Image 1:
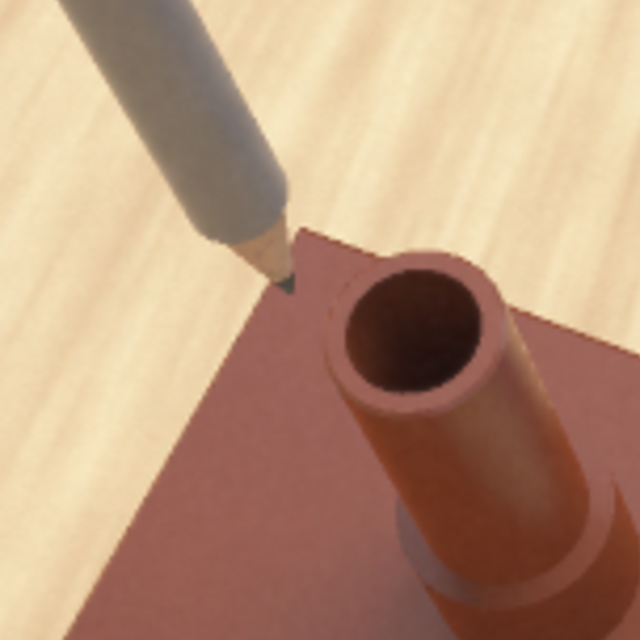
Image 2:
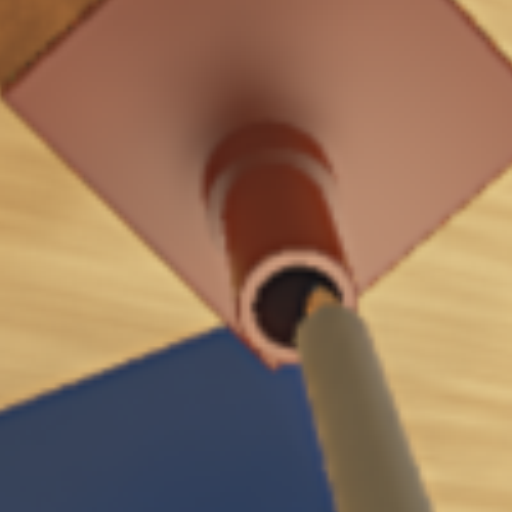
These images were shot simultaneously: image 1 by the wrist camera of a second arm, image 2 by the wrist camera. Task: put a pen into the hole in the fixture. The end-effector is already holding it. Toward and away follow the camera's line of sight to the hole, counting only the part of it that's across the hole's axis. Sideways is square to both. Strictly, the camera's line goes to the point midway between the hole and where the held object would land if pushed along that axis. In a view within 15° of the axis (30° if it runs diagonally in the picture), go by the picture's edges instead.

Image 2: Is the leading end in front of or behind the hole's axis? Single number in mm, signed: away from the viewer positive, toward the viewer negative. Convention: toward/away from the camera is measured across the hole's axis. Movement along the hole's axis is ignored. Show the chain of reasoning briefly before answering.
Image 2: leading end at [317, 287], hole at [297, 307]
Image 1: leading end at [290, 290], hole at [413, 331]
Let g be the gap along the axis, d the offset away from image 2's camera, and s the offset to the right in image 2
s ≈ 2.6 mm
In image 2 it looks -1.6 mm out along the axis: 0.39 g + 0.92 d - 0.02 s = -1.6
In image 1 it looks 6.5 mm out along the axis: 0.5 g + 0.14 d + 0.86 s = 6.5
Solving: g = 10.2 mm, d = -6.0 mm
Answer: -6.0
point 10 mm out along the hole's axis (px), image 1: [380, 268]
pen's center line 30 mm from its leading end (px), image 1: [168, 76]
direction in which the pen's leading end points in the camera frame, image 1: [0.35, 0.50, 0.79]
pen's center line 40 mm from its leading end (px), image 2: [370, 465]
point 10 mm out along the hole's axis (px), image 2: [306, 343]
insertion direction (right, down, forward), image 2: [-0.01, -0.26, 0.96]
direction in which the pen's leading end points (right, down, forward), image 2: [-0.02, -0.26, 0.96]
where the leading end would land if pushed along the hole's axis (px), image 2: [307, 252]
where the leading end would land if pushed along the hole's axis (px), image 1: [327, 354]
